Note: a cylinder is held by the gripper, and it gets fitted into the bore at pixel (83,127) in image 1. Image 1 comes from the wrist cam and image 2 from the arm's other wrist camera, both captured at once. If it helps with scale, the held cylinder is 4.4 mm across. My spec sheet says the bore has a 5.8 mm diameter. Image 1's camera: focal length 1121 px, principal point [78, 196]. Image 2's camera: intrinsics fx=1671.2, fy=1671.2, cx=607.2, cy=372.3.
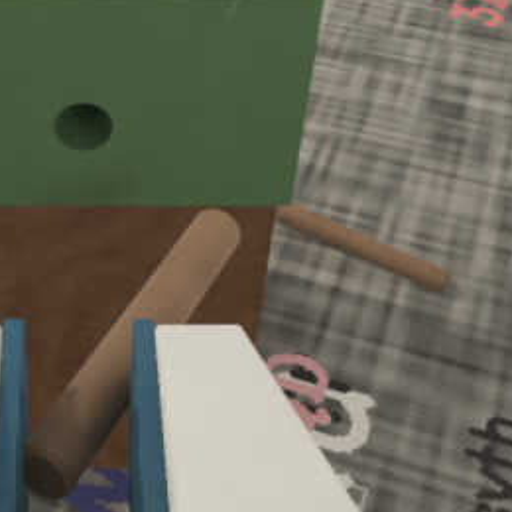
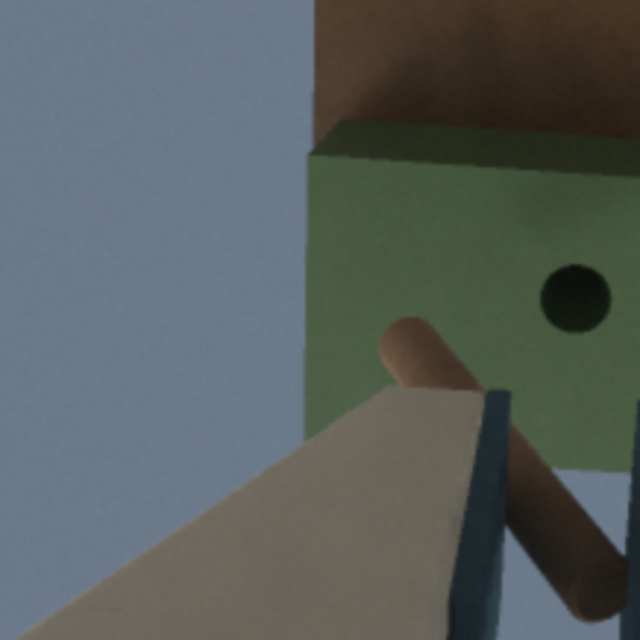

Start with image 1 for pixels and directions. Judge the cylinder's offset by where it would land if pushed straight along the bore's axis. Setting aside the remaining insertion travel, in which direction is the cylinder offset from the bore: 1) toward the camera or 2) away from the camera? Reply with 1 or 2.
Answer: 2

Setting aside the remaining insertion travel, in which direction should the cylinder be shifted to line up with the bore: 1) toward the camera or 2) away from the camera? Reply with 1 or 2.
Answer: 1

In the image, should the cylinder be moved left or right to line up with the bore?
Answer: Left

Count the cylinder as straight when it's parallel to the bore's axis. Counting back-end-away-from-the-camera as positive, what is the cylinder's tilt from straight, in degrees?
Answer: -11.5 degrees

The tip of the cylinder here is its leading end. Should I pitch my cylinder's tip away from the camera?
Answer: No.

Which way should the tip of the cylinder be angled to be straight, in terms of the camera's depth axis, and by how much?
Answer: Toward the camera, 11.5°

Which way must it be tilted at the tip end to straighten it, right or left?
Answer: left

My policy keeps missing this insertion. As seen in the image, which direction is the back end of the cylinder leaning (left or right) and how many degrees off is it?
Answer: Left, 25.2 degrees
